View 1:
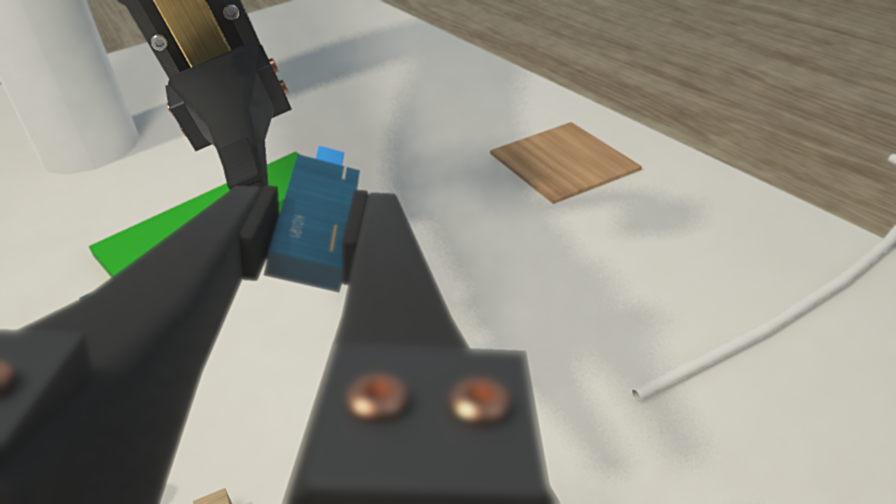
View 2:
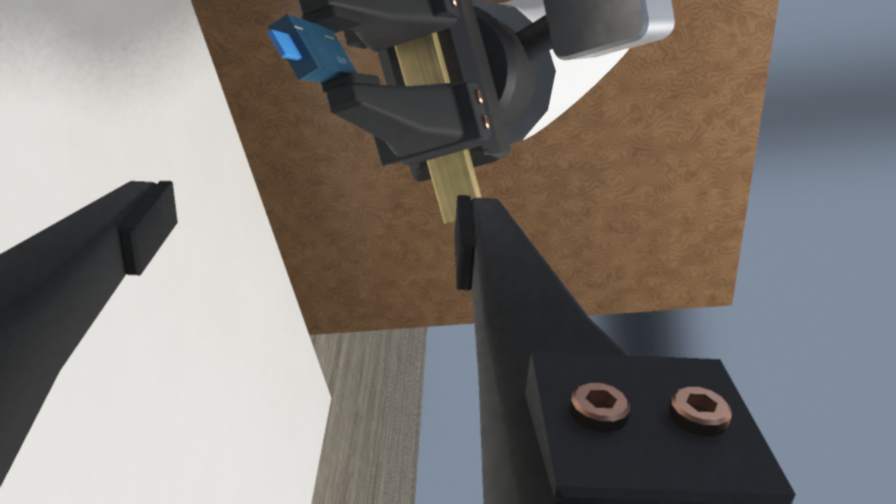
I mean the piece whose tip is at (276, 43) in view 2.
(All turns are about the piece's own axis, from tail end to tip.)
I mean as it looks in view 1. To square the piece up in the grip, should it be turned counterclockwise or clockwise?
Counterclockwise
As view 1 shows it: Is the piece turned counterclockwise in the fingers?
No
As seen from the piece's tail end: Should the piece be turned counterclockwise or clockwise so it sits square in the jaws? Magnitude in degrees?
Counterclockwise, 14.2°
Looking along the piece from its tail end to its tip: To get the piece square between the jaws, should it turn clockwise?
No
